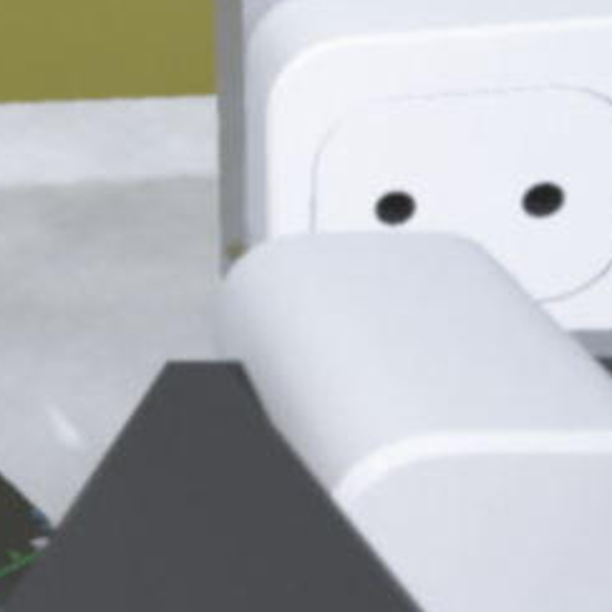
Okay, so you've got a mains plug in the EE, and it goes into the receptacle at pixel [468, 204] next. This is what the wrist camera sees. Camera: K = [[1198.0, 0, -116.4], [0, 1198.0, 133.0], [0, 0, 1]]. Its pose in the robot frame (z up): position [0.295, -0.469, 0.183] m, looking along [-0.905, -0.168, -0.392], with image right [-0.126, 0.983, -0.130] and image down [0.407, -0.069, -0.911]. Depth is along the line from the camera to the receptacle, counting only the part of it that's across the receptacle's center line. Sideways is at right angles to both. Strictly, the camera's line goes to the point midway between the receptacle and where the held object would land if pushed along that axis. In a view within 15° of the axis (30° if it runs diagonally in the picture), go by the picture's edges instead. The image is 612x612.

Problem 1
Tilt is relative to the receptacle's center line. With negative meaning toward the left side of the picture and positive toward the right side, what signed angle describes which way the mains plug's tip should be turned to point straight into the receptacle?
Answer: +7°
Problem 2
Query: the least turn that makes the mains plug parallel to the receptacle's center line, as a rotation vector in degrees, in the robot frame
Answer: [0, 1, -7]
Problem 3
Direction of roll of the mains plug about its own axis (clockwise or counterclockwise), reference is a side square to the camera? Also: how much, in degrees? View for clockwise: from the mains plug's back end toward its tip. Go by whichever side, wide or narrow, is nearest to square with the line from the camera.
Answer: clockwise, 36 degrees
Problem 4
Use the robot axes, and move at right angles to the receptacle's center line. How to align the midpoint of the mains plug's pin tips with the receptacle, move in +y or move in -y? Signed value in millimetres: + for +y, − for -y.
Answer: +22.5
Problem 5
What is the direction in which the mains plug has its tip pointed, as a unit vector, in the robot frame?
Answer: [-0.99, -0.12, -0.02]
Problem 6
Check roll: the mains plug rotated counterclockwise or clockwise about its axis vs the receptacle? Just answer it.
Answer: clockwise
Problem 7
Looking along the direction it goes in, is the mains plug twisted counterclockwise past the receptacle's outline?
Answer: No.
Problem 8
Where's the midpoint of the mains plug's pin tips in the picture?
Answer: [312, 252]
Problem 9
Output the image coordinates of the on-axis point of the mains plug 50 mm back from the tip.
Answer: [485, 504]
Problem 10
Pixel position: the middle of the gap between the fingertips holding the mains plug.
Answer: [393, 382]
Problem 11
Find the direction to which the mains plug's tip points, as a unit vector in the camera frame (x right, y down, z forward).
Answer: [0.01, -0.38, 0.93]
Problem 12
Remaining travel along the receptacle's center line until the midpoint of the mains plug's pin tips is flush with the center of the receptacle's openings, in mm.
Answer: 10.8 mm
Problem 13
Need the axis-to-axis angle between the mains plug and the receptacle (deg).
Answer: 7 degrees
